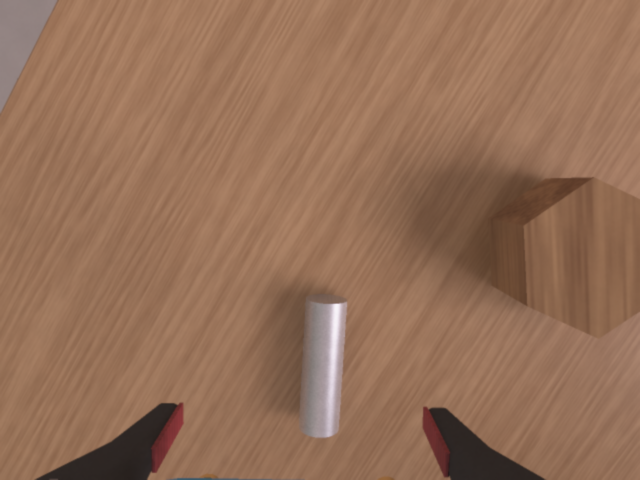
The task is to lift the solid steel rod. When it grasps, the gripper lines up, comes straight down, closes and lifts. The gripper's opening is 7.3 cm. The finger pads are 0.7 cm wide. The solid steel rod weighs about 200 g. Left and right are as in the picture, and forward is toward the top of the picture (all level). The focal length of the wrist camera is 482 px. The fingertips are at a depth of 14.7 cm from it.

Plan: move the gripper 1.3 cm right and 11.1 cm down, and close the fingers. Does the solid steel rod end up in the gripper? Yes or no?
Yes

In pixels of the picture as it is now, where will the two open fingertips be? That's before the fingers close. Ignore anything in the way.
(265, 314) and (401, 316)

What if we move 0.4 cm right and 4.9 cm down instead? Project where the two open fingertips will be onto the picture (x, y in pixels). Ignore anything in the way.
(226, 356) and (406, 359)

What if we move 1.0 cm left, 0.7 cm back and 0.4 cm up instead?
(146, 440) and (390, 444)

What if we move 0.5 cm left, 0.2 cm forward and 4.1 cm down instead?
(199, 357) and (387, 361)

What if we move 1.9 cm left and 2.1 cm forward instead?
(117, 347) and (360, 352)
